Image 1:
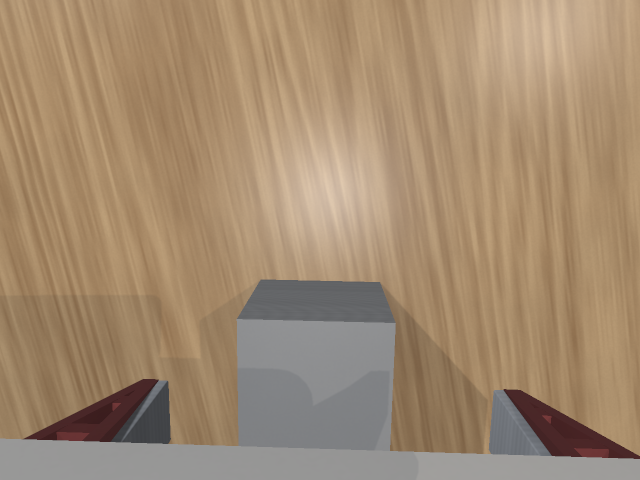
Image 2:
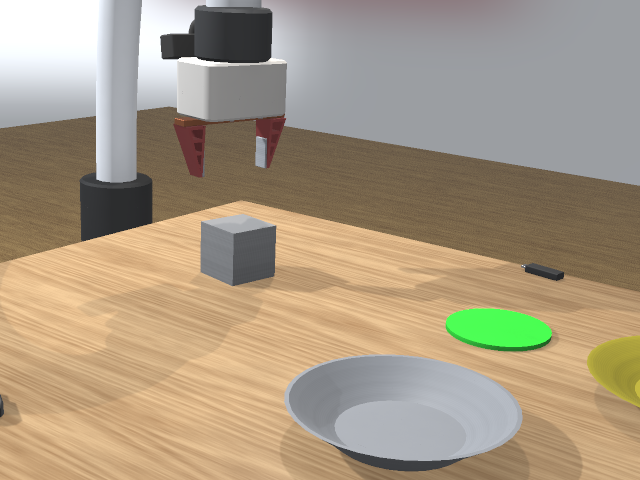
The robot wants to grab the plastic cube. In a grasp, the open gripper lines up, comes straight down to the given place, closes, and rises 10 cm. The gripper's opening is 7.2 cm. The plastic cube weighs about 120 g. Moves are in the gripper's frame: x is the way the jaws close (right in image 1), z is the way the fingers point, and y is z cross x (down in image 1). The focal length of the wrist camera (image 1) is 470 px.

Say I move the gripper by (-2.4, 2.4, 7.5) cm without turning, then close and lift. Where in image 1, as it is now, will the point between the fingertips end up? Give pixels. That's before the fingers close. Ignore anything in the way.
(267, 366)

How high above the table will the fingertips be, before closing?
2.3 cm

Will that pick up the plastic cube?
No.
